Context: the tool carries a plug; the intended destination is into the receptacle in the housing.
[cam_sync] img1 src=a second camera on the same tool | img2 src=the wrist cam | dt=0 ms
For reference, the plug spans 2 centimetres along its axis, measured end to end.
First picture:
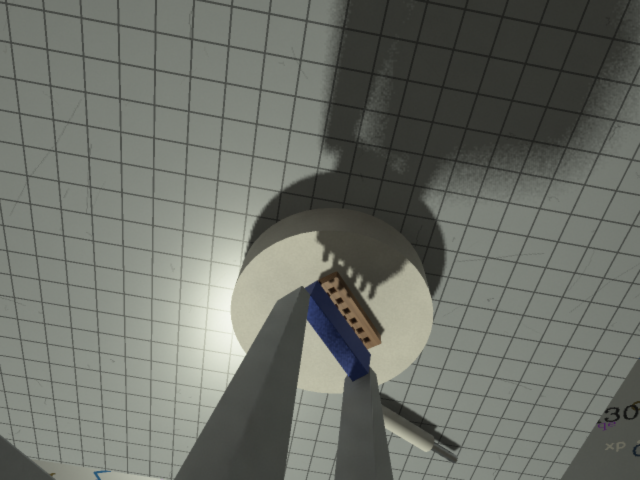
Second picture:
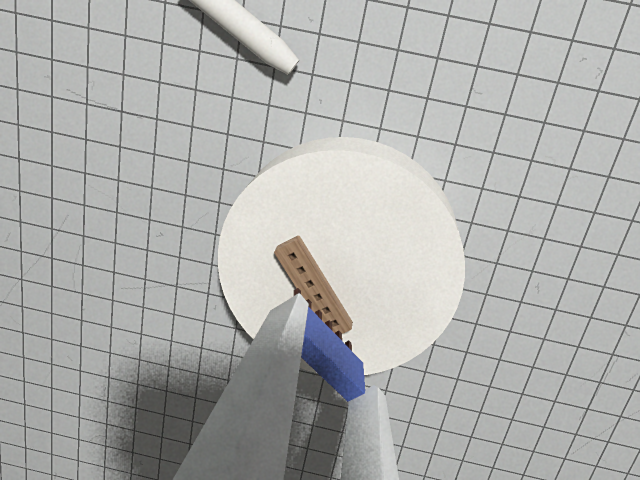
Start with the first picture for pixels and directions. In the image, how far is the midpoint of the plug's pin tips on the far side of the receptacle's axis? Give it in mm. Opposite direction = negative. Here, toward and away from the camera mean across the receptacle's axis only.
-5.8

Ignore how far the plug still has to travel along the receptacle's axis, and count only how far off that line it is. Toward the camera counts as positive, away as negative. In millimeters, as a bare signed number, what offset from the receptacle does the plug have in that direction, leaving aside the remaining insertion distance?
5.8

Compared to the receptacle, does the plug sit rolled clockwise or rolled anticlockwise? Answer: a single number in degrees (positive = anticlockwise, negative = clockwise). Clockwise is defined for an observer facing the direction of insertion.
6

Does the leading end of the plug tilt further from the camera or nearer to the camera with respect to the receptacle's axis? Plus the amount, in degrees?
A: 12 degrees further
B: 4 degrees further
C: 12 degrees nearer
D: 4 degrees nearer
A

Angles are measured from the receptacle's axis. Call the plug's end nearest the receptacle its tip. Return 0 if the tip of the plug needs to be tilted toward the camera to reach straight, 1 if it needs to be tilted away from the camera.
0

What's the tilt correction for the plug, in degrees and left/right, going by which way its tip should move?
6° left

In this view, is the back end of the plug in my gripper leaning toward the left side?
Yes
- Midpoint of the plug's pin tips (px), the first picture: (339, 312)
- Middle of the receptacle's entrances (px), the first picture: (350, 315)
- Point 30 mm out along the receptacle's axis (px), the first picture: (350, 375)
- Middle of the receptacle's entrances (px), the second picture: (313, 291)
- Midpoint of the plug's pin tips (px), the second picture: (323, 317)
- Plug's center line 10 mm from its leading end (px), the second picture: (323, 340)
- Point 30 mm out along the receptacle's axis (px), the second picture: (298, 344)
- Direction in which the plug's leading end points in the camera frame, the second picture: [0.01, -0.55, 0.83]
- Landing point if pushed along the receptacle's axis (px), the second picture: (325, 308)
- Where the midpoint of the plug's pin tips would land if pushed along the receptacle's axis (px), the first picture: (340, 302)
